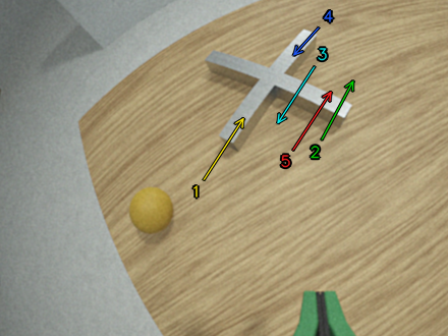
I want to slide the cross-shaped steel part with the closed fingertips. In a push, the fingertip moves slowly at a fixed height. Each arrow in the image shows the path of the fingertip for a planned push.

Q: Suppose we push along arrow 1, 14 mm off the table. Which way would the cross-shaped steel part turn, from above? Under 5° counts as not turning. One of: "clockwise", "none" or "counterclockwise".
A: none
